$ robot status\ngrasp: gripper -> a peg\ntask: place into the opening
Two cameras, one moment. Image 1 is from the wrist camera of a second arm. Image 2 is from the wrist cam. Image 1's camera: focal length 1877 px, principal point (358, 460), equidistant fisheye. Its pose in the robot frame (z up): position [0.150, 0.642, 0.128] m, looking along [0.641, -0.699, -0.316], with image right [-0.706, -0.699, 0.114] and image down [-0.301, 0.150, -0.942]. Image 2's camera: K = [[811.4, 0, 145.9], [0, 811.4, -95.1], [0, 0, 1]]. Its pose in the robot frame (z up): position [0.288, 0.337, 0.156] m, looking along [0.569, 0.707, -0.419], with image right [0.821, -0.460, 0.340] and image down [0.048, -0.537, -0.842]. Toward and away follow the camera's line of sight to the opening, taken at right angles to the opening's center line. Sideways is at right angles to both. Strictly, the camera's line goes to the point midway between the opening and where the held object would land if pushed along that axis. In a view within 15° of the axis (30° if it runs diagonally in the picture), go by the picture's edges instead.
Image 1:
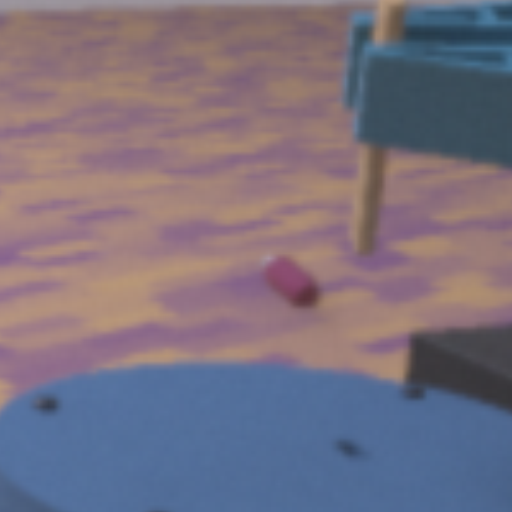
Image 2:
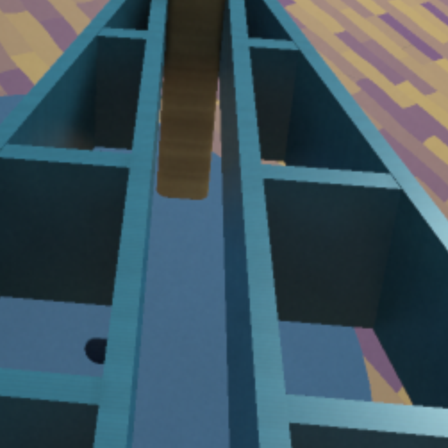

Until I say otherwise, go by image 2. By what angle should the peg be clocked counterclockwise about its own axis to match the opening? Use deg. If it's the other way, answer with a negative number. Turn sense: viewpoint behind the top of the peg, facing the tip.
15
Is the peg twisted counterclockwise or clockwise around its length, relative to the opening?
Clockwise
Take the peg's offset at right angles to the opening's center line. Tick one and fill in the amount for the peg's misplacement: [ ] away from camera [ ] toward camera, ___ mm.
Away from camera, 3 mm
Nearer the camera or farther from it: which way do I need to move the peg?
Nearer the camera.
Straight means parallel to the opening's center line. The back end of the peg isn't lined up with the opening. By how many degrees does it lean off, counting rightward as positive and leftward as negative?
-18°
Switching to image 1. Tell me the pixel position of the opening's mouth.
(353, 450)
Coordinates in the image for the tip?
(362, 244)
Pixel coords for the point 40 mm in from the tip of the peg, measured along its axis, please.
(388, 38)
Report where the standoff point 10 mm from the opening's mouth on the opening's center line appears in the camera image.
(360, 398)
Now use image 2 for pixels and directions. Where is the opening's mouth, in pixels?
(110, 351)
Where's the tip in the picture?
(182, 192)
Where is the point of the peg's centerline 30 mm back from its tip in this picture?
(193, 37)
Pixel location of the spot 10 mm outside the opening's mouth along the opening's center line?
(128, 317)
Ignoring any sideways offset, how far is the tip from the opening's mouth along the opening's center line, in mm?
39 mm
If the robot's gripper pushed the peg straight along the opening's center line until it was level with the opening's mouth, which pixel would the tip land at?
(108, 334)
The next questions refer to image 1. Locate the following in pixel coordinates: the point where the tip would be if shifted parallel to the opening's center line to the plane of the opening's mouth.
(337, 450)
